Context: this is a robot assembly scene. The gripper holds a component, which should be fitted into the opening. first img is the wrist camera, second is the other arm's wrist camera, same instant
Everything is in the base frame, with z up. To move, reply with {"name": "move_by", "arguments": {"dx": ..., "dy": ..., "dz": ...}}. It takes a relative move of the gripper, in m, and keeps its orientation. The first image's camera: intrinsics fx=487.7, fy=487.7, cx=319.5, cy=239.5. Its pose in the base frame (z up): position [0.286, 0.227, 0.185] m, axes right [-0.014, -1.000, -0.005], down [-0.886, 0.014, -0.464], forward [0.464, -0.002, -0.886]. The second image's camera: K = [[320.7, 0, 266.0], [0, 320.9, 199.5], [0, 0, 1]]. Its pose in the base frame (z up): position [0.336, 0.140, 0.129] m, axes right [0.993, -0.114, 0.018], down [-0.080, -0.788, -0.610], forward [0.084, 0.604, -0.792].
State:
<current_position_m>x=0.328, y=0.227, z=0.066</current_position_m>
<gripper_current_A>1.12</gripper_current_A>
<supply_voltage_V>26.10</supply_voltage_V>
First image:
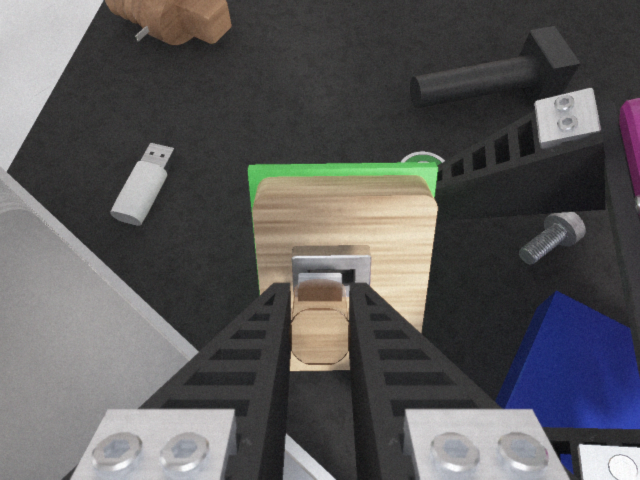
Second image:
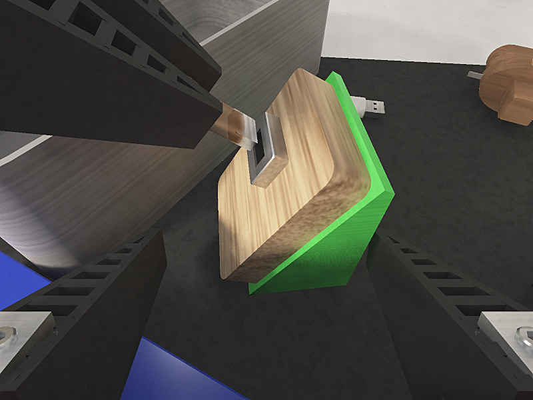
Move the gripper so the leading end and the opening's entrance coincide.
{"name": "move_by", "arguments": {"dx": 0.001, "dy": -0.003, "dz": -0.002}}

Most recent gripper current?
1.12 A
